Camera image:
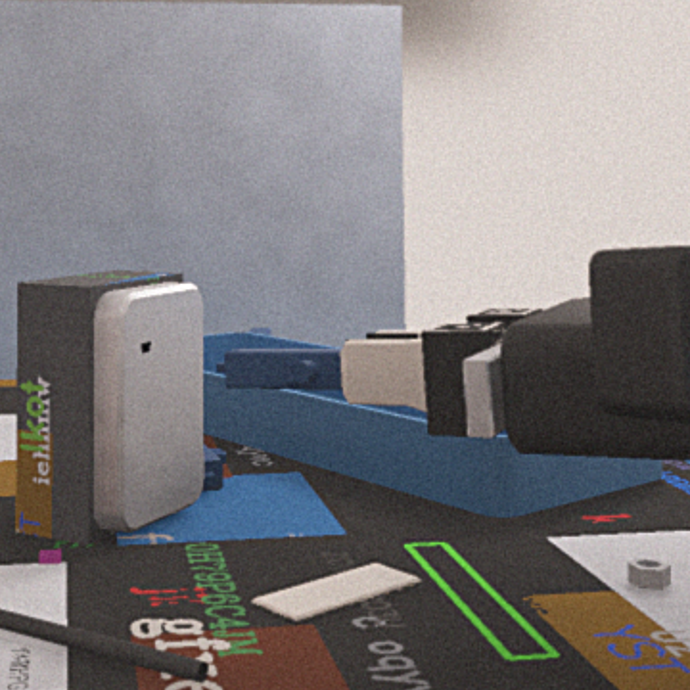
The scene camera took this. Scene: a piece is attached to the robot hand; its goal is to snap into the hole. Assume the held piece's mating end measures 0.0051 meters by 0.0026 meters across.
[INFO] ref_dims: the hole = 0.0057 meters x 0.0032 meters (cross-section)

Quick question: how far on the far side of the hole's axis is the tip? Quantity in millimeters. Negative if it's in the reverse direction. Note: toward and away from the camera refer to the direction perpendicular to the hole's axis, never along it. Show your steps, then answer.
Tip at (220, 367), hole at (146, 347)
Gap along the axis ≈ 29.5 mm
Pushed straight in, it lands at (136, 360)
Its miss has a component of 8.1 px nearer to the camera
Scale that way ≈ 1.85 px/mm
Offset = 8.1 / 1.85 = 4.4 mm
Answer: -4.4
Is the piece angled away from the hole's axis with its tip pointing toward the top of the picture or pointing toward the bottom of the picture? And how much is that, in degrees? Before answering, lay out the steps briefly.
Tip at (220, 367)
30 mm back along its center line: (314, 369)
If it were straight, that would be at (312, 376)
The difference has a component of 7.1 px toward the top of the picture
At about 3.68 px/mm, that's 7.1 / 3.68 = 1.9 mm
Its back end leans asin(1.9 / 30) = 4° that way, so its tip points toward the bottom of the picture
Answer: 4° down
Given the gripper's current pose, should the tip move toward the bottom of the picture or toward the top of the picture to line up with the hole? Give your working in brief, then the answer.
Tip at (220, 367), hole at (146, 347)
Gap along the axis ≈ 29.5 mm
Pushed straight in, it lands at (136, 360)
Its miss has a component of 13.6 px toward the bottom of the picture
Scale that way ≈ 3.37 px/mm
Offset = 13.6 / 3.37 = 4.0 mm
Answer: up
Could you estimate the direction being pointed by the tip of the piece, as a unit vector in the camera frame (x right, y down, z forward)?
[-0.88, 0.10, 0.46]
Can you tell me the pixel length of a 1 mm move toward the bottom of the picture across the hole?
3.4
